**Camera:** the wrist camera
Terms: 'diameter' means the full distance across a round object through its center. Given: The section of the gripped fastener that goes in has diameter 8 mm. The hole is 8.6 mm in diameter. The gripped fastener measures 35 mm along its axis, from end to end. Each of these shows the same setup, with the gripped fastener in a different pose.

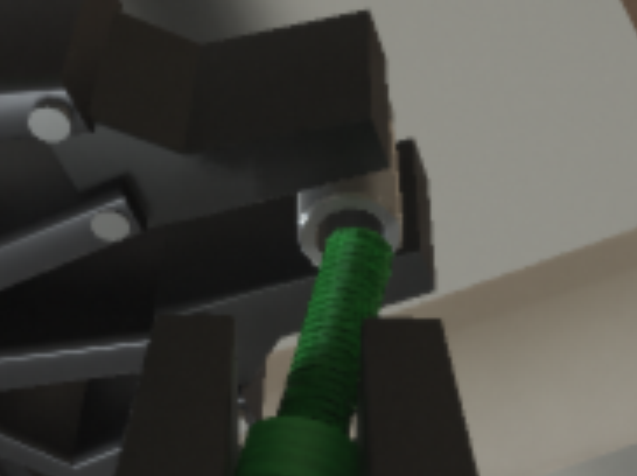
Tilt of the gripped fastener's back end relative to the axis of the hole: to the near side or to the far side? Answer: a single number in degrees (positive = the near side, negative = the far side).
-8
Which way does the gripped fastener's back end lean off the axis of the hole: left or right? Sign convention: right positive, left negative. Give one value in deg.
-14
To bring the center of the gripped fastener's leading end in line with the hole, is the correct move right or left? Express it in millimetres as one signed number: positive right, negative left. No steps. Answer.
-1.1
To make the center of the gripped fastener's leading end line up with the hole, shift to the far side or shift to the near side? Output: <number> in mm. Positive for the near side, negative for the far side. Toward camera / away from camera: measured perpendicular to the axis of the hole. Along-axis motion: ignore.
-3.2
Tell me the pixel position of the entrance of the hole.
(350, 237)
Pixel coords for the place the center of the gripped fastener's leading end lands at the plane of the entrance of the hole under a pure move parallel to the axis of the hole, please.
(359, 215)

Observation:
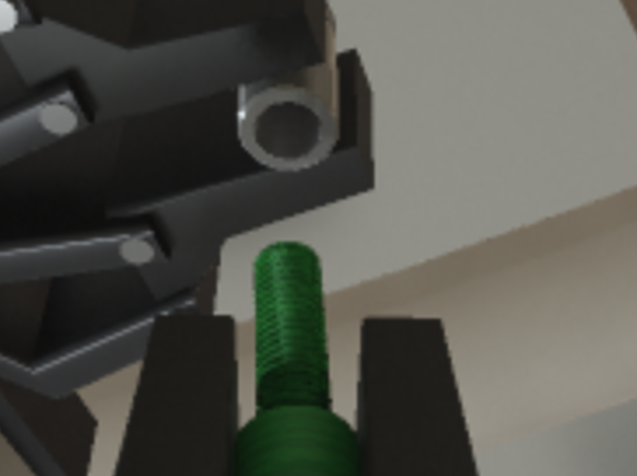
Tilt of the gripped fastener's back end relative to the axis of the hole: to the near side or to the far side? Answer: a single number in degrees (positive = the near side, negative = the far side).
0
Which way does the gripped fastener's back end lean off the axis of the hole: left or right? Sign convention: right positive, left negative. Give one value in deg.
3
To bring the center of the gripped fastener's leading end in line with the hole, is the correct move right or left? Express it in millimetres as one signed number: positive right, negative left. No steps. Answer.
-0.3
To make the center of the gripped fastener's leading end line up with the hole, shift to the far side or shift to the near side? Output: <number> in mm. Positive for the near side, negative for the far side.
4.5
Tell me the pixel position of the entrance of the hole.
(288, 131)
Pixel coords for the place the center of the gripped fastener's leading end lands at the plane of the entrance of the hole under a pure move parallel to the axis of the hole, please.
(289, 160)

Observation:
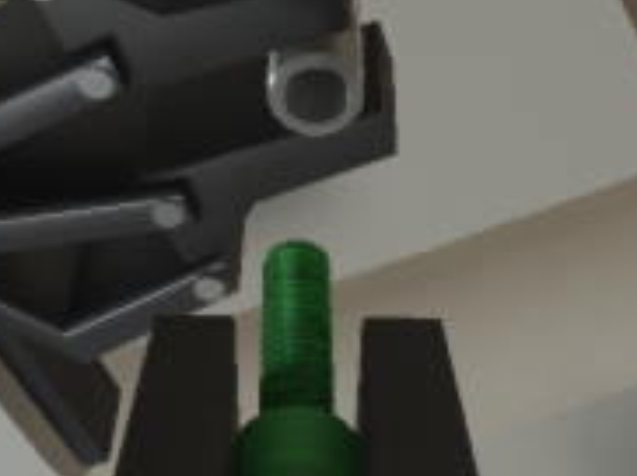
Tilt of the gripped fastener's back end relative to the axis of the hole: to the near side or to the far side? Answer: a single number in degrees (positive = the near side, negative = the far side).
-1
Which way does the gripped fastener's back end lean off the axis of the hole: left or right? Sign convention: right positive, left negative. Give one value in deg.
1
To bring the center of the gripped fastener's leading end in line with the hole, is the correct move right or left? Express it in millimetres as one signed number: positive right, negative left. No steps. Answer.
2.3
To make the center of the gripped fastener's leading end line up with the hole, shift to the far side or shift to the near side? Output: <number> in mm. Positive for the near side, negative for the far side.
4.1
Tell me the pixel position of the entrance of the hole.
(316, 96)
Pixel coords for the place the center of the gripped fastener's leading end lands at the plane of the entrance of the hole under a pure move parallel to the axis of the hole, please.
(298, 122)

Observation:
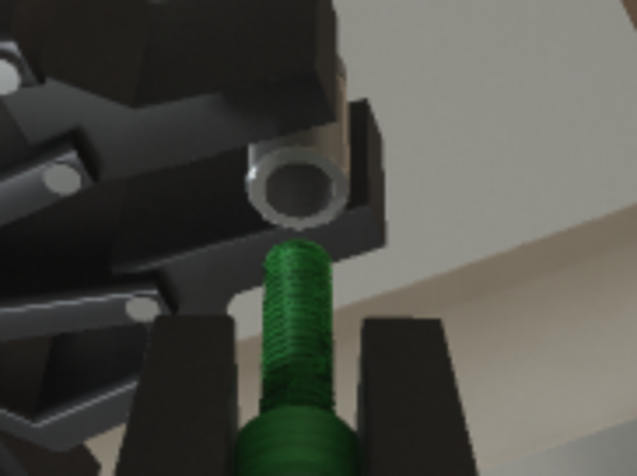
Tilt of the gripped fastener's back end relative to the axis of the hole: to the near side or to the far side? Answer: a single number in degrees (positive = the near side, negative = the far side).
0
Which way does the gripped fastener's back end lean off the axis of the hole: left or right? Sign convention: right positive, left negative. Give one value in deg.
0
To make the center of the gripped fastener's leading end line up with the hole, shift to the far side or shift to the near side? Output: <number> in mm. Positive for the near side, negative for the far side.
1.7
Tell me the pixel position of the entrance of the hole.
(298, 190)
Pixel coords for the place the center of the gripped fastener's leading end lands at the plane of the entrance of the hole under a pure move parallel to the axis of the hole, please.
(298, 201)

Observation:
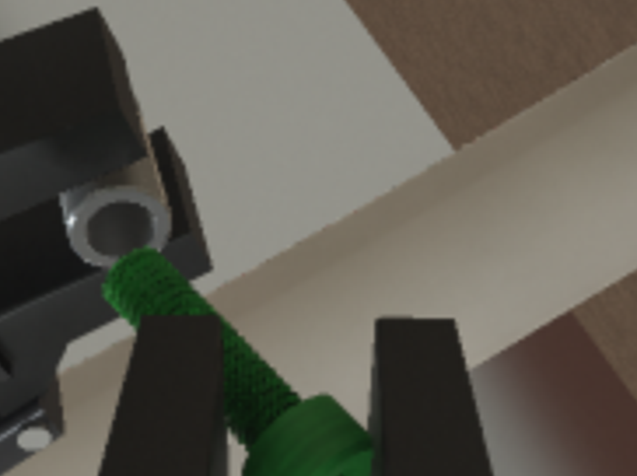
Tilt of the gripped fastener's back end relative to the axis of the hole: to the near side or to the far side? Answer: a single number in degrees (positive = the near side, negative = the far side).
-12
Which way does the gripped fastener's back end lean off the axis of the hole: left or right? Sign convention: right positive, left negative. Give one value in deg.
25
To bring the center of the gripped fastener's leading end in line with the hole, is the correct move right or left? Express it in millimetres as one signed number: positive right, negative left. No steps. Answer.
0.0
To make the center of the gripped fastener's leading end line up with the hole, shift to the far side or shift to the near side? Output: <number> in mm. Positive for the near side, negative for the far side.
-4.6
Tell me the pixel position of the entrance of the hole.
(120, 229)
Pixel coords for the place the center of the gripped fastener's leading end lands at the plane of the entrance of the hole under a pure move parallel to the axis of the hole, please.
(113, 200)

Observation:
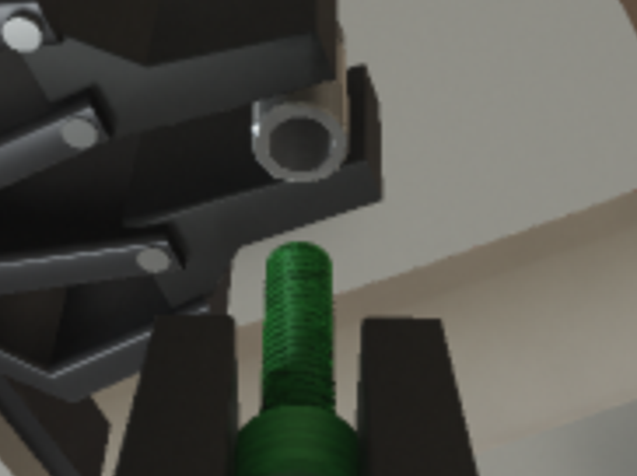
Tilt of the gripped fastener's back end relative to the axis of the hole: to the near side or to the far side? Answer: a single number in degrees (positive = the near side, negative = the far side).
0
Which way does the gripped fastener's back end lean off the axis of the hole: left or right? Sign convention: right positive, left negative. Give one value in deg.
0
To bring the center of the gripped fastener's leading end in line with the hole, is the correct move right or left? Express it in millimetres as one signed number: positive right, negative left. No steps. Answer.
0.0
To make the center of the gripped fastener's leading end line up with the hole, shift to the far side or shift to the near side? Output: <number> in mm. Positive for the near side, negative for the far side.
0.0
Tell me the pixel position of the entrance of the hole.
(300, 145)
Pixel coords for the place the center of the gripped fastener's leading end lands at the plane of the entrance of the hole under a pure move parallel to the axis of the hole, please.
(300, 145)
